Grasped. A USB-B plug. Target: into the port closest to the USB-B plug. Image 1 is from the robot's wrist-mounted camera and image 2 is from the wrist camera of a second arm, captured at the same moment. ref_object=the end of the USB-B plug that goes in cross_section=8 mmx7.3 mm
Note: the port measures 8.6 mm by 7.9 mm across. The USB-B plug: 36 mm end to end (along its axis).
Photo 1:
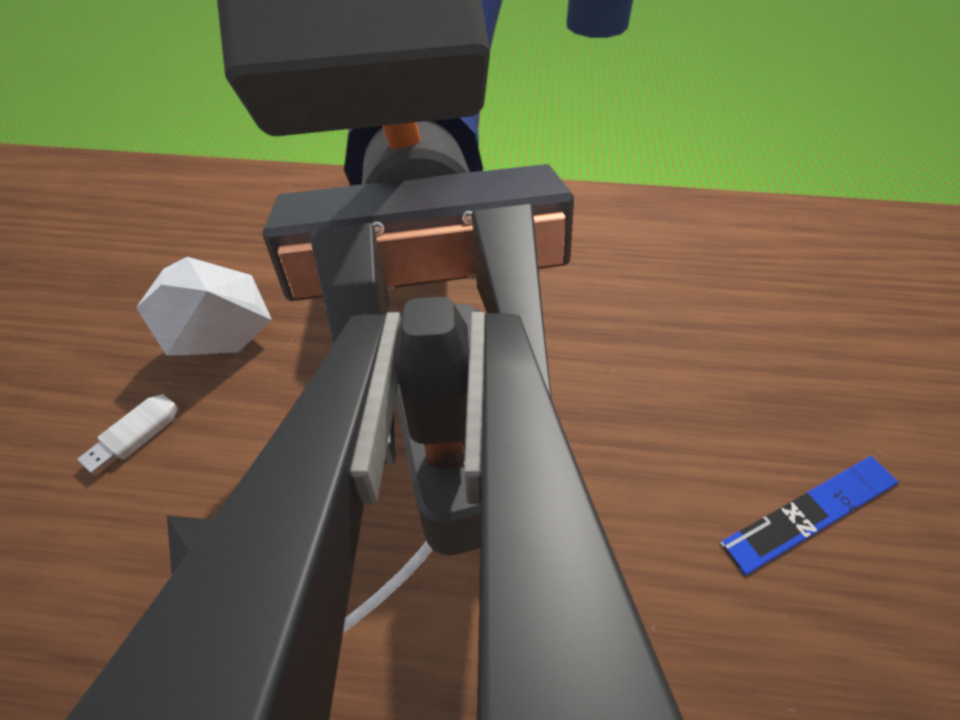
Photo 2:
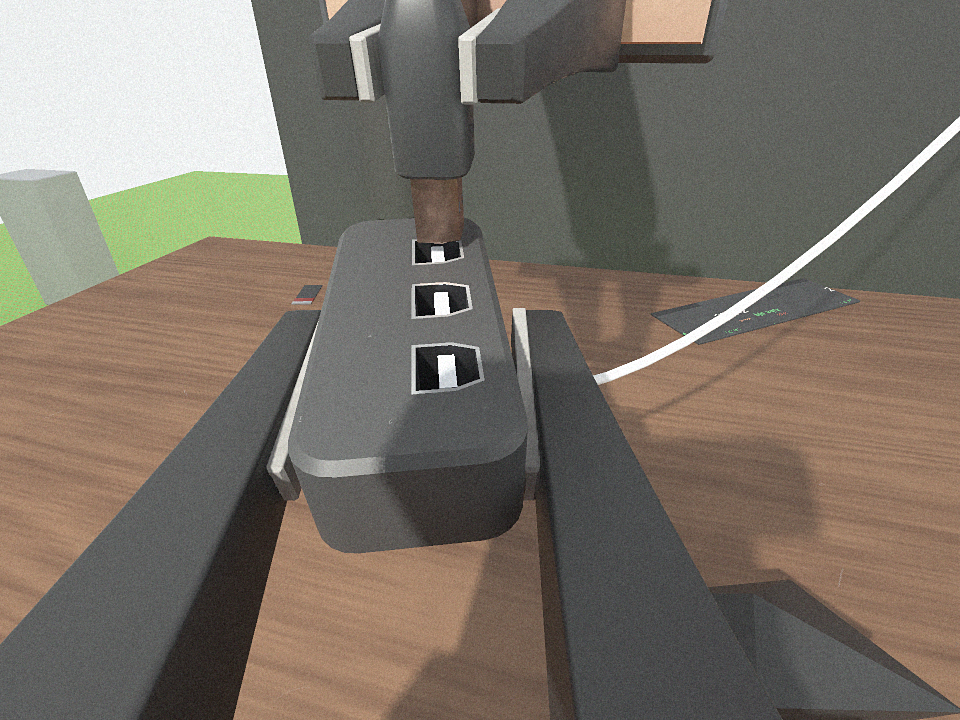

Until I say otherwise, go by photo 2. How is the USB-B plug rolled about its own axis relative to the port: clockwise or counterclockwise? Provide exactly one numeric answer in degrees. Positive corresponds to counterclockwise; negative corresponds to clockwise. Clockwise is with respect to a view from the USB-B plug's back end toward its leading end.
-11

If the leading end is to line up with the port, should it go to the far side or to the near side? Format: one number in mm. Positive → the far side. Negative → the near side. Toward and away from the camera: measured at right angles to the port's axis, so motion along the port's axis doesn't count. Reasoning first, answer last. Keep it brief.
Photo 2: leading end at (441, 233), port at (437, 250)
Photo 1: leading end at (445, 452), port at (448, 447)
Let g be the gap along the axis, d the offset away from photo 2's camera, and s the offset to the right in photo 2
s ≈ 1.0 mm
In photo 2 it looks 2.9 mm out along the axis: 0.89 g + 0.45 d = 2.9
In photo 1 it looks -0.9 mm out along the axis: 0.58 g - 0.81 d - 0.08 s = -0.9
Solving: g = 2.0 mm, d = 2.5 mm
So: -2.5
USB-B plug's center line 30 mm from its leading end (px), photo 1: (432, 344)
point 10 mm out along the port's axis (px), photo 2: (433, 195)
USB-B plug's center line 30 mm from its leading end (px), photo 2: (426, 34)
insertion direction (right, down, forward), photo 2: [0.01, 0.78, 0.63]
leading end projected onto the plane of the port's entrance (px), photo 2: (442, 244)
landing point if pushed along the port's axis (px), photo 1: (446, 458)

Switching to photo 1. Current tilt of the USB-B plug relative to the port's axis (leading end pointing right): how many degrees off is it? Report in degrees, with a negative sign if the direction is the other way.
-1

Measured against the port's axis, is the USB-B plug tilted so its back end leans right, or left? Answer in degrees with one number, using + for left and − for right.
-1

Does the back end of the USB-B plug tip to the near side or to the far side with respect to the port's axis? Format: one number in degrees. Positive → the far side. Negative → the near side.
1
